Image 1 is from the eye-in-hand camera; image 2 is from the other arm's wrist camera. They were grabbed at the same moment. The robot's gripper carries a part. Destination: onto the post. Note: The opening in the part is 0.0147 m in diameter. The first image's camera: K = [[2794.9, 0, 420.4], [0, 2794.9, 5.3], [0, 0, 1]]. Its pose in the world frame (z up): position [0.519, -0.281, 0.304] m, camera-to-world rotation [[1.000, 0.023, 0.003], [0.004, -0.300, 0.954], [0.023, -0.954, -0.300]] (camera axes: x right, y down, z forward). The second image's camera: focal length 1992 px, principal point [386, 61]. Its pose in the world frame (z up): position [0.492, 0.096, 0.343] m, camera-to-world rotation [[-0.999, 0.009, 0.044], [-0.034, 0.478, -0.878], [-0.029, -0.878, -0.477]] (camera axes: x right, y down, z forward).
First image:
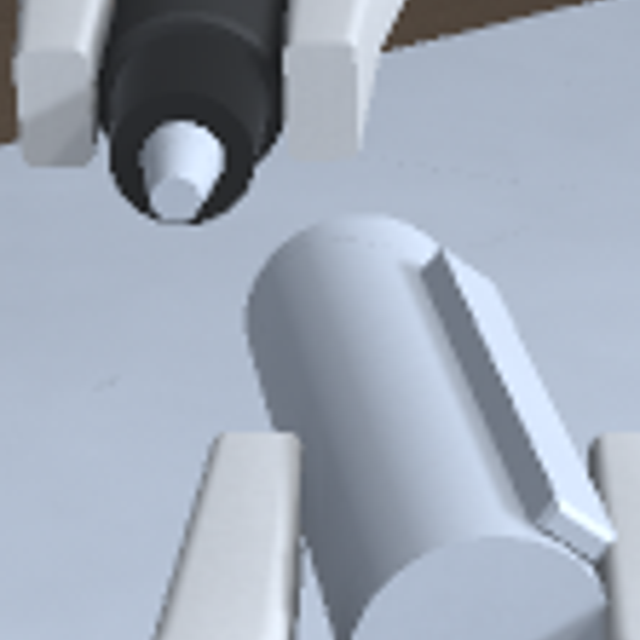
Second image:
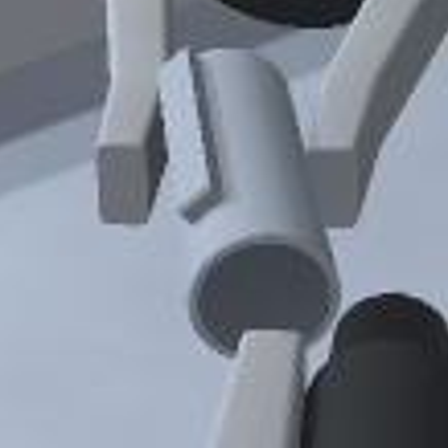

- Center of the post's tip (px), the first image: [175, 199]
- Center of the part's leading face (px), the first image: [353, 313]
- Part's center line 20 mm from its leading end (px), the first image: [400, 437]
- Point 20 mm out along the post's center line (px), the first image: [157, 318]
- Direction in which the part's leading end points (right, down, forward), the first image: [-0.19, -0.34, 0.92]
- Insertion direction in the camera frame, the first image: [-0.01, -0.37, 0.93]
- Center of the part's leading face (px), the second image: [264, 300]
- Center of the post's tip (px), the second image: [393, 305]
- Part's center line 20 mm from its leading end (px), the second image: [247, 210]
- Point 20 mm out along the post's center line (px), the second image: [395, 213]
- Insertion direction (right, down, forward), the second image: [-0.02, 0.41, -0.91]
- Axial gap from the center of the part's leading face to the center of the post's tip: 9.4 mm
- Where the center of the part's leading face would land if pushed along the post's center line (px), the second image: [258, 346]
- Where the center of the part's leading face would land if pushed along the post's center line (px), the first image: [354, 257]
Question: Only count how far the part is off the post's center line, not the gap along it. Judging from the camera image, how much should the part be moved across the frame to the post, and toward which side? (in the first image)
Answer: 14.6 mm toward the left
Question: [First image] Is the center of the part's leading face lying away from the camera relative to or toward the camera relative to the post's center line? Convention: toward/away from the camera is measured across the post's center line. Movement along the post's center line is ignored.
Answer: Away
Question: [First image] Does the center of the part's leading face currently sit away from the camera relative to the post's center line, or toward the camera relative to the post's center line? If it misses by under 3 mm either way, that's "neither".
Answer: Away
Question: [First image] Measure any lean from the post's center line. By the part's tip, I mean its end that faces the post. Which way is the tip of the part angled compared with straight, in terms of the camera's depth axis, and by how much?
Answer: Away from the camera, 2°
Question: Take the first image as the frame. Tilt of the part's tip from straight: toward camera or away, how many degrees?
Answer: Away, 2°
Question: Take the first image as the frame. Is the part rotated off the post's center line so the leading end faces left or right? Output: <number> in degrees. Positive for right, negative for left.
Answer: -10
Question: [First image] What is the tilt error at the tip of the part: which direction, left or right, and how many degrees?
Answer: Left, 10°
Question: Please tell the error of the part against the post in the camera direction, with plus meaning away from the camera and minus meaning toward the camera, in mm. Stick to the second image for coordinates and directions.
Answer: +6.5 mm
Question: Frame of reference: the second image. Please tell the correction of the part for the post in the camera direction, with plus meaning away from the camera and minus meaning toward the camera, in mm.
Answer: -6.5 mm
